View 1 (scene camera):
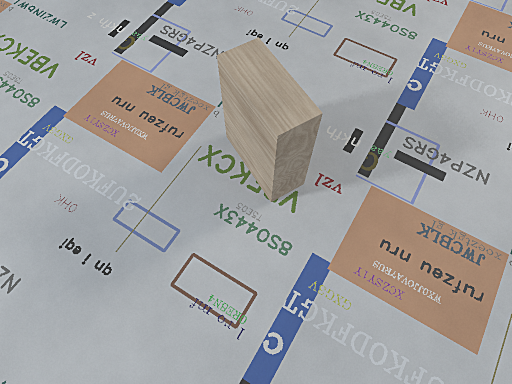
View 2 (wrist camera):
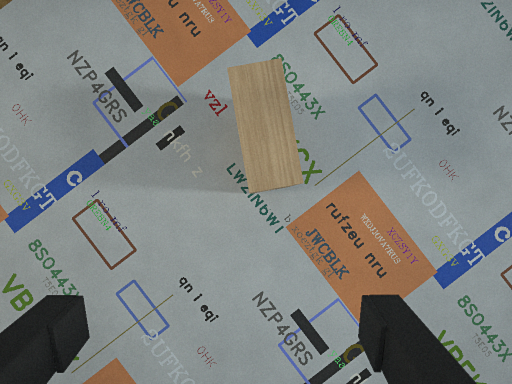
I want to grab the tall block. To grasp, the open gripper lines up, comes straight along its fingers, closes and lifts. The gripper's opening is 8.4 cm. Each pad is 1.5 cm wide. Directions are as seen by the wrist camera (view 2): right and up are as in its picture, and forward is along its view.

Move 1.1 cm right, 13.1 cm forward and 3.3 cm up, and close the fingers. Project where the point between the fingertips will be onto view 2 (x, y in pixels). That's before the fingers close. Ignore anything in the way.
[257, 199]

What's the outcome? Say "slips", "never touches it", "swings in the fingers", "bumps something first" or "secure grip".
slips

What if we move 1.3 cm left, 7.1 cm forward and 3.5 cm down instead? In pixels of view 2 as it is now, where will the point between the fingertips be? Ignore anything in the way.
[213, 328]
